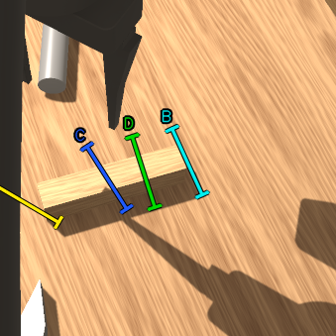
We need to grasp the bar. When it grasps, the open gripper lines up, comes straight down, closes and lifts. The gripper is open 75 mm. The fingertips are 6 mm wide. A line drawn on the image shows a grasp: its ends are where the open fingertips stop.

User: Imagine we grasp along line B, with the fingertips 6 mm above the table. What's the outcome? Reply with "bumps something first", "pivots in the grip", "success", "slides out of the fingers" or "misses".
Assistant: misses
